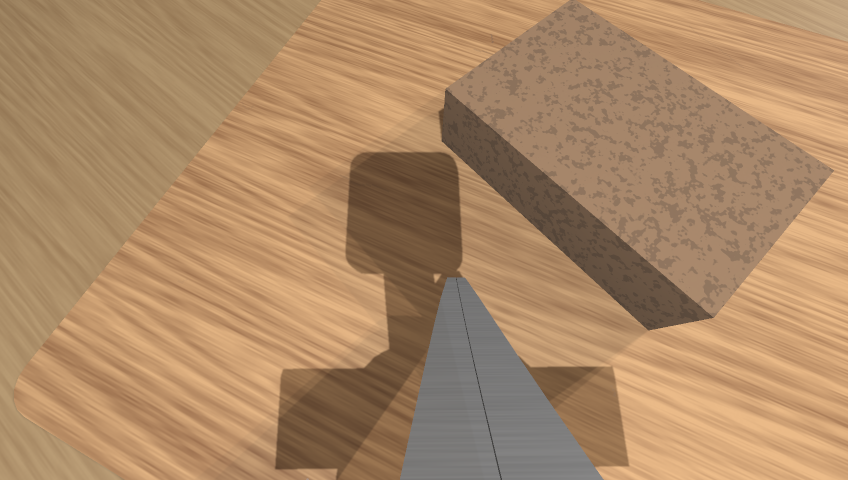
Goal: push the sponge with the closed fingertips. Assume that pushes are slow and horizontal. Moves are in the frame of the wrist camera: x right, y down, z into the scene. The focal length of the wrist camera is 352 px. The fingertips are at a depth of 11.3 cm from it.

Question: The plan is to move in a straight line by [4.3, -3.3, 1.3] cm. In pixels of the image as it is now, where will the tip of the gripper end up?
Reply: [573, 195]

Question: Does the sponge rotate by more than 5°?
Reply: No.
